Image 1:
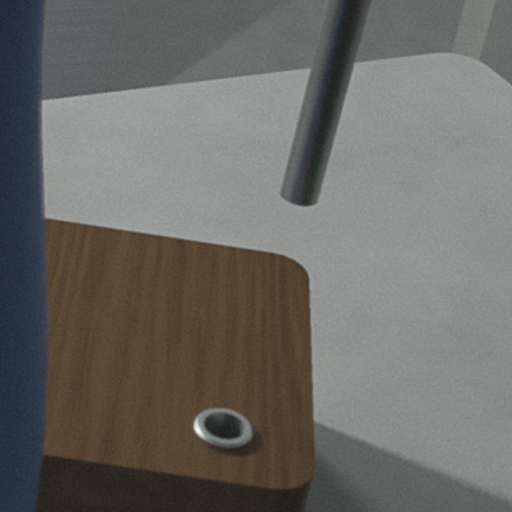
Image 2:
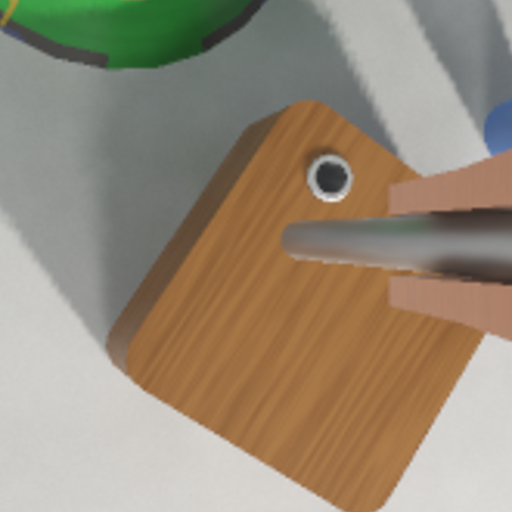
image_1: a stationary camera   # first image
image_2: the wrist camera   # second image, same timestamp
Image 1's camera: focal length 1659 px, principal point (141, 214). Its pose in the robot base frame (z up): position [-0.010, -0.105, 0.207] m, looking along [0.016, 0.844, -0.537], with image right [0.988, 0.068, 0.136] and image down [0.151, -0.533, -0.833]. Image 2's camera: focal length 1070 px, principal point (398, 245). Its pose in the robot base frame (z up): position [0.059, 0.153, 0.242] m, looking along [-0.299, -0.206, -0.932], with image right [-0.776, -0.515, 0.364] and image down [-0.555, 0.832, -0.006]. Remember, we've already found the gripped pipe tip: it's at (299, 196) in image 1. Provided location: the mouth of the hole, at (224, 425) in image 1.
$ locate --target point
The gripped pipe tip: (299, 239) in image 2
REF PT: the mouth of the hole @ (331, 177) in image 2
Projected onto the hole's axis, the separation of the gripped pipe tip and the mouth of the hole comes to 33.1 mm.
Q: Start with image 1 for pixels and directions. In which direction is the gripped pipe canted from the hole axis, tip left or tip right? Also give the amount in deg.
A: 1.7° left
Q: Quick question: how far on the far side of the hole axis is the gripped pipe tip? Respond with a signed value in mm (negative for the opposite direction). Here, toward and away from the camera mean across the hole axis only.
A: +20
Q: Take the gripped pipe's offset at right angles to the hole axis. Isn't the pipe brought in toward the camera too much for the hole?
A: No
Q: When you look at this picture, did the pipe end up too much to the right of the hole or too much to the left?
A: right
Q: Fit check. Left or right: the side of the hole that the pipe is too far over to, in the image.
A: Right
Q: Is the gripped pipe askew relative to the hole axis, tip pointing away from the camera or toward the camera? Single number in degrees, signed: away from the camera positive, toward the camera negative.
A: -2.8
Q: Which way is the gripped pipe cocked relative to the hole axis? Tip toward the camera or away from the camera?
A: Toward
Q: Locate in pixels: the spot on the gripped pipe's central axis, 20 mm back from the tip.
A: (327, 86)
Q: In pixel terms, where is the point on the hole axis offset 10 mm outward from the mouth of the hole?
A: (234, 377)
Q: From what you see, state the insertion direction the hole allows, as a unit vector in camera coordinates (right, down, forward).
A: [-0.14, 0.83, 0.54]
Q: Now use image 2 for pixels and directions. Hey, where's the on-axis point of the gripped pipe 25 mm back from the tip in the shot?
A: (337, 241)
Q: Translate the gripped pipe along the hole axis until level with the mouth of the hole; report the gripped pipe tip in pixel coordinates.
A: (252, 241)
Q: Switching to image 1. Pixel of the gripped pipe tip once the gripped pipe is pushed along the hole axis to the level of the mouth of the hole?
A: (263, 357)
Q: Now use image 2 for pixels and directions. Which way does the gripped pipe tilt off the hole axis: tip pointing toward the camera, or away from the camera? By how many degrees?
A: 3.3° away
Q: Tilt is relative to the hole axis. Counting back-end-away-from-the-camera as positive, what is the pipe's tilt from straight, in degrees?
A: -3.3 degrees
